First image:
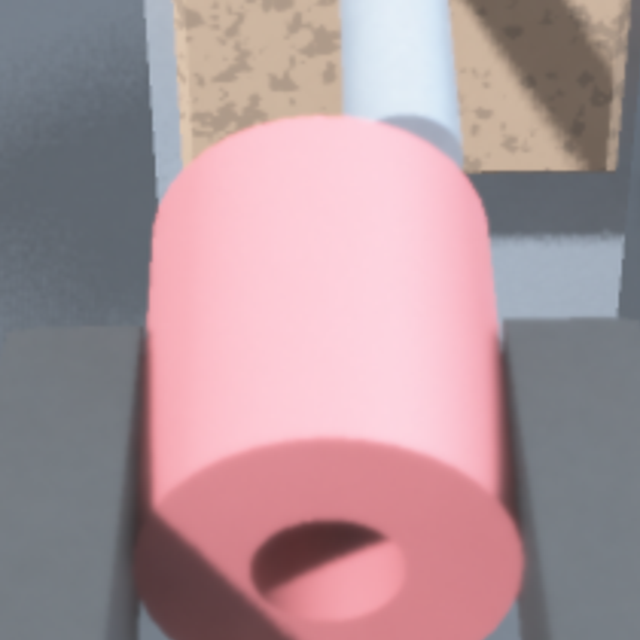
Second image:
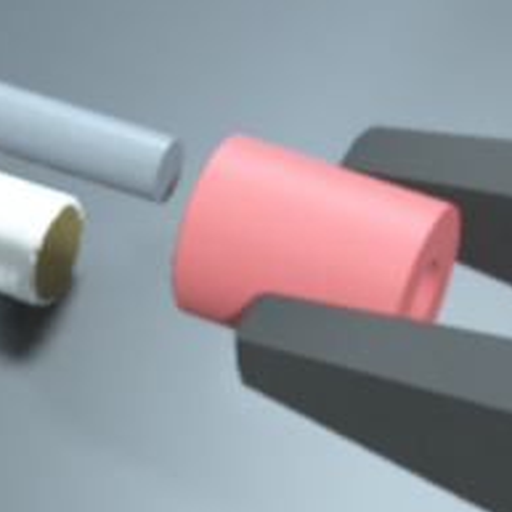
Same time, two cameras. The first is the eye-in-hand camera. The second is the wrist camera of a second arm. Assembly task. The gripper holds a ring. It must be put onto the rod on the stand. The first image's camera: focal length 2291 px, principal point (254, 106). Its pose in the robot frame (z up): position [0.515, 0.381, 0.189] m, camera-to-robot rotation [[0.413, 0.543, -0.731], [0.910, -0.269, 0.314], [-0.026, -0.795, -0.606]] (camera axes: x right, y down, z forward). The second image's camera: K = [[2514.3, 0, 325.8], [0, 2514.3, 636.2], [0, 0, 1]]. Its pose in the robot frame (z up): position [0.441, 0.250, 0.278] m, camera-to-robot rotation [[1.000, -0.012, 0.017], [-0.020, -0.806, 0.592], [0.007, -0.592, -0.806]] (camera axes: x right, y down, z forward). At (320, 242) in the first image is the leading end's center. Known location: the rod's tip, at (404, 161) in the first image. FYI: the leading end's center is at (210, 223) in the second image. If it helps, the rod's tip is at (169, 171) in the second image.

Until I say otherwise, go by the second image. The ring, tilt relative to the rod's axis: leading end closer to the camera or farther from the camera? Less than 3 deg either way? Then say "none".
none
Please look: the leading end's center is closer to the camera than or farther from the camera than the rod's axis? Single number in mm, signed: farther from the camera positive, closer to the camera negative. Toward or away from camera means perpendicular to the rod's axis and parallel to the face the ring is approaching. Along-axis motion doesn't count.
-3.0
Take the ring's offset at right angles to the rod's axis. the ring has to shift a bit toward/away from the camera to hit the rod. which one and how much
away, 3.0 mm
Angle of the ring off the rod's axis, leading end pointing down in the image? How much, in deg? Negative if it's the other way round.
-1
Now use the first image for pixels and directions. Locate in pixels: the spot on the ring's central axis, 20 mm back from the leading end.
(327, 546)
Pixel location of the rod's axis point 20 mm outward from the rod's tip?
(421, 430)
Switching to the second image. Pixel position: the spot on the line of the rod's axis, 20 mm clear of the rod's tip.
(364, 233)
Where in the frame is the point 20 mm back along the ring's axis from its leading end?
(409, 291)
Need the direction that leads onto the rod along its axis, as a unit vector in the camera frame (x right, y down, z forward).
[-0.91, -0.33, 0.24]
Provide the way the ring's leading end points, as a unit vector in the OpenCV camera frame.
[-0.91, -0.34, 0.21]
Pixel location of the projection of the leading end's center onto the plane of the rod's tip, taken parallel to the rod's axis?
(147, 203)
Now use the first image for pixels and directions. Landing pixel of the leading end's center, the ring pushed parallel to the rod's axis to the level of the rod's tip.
(318, 163)
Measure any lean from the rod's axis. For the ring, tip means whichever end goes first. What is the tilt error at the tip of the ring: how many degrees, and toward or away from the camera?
2° toward the camera
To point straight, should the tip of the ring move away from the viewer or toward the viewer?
away
